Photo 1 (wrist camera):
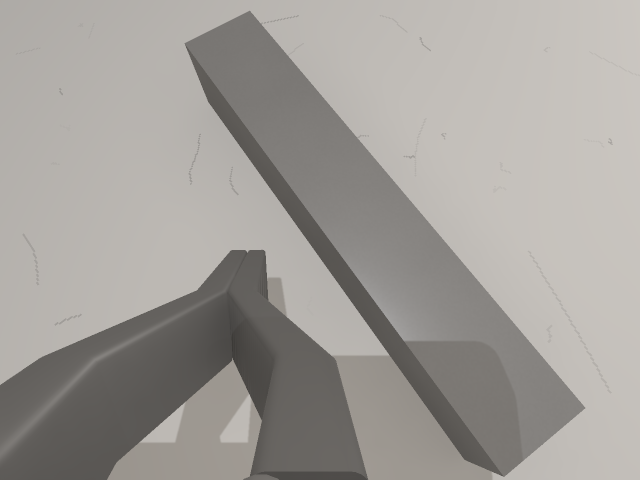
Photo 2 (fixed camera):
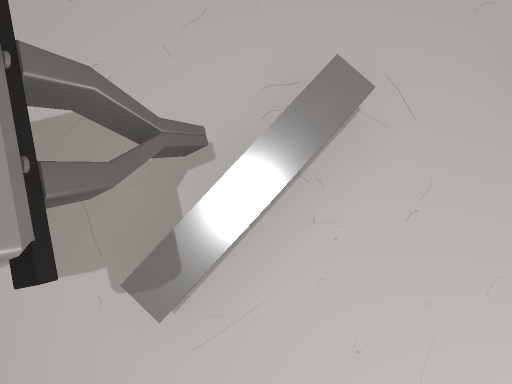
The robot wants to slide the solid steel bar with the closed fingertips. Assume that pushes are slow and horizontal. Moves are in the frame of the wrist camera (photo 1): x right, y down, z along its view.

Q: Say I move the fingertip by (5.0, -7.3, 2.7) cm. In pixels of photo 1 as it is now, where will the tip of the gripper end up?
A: (400, 72)

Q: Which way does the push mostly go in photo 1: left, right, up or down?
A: up

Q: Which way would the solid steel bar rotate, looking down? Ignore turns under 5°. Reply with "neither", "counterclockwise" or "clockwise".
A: clockwise
